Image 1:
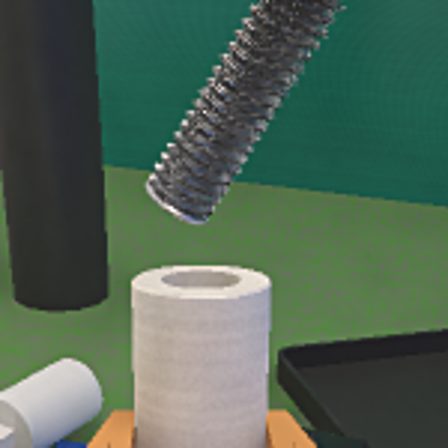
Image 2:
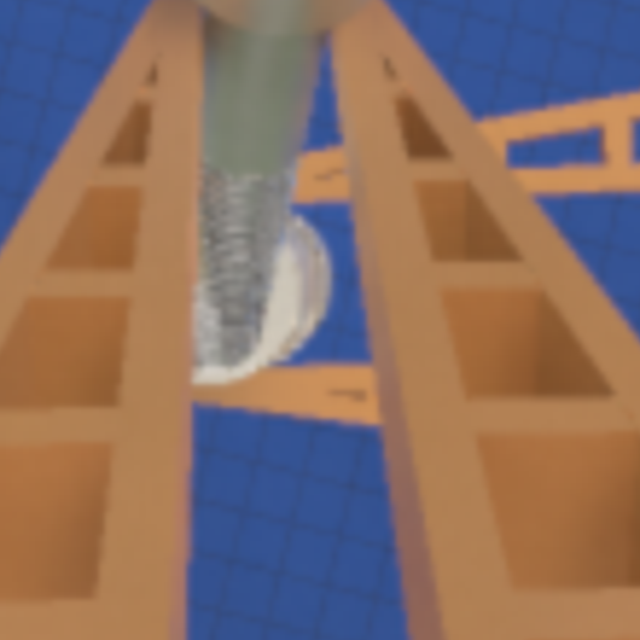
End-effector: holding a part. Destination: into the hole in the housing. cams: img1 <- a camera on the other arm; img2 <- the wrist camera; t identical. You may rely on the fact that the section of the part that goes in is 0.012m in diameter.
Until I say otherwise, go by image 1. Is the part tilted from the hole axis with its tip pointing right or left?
left

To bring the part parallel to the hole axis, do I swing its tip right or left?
right

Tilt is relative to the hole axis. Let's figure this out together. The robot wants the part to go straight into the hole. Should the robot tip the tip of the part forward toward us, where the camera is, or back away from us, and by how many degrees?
Forward toward us, 12 degrees.

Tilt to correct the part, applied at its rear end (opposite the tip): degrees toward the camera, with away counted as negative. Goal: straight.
-12°

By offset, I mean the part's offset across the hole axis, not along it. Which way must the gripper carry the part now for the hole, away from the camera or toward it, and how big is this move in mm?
Away from the camera, 1.7 mm.

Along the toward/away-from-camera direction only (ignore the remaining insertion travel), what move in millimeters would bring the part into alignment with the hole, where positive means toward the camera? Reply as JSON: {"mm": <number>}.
{"mm": -1.7}
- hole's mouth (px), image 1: (201, 279)
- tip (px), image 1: (175, 203)
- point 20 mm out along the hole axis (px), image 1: (202, 154)
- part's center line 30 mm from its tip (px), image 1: (281, 31)
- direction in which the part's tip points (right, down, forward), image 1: [-0.52, 0.70, 0.49]
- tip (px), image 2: (213, 328)
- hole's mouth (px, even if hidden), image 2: (208, 291)
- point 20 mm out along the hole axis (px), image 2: (191, 295)
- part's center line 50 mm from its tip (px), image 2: (256, 78)
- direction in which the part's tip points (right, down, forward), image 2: [-0.10, 0.61, 0.78]
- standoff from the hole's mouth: 12.6 mm
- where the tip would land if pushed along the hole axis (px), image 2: (222, 324)
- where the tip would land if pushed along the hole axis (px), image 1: (176, 281)

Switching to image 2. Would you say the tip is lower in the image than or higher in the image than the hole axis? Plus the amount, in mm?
lower, 4.1 mm

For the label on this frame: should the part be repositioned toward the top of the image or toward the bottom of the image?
Top
